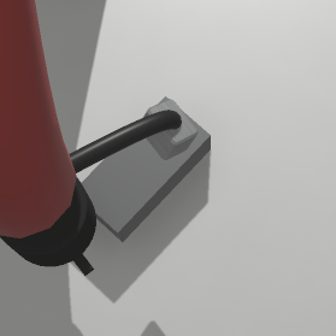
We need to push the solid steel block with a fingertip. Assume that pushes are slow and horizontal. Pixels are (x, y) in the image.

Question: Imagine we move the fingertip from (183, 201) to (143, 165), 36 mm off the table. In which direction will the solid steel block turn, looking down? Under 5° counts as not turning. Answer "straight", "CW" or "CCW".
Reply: straight
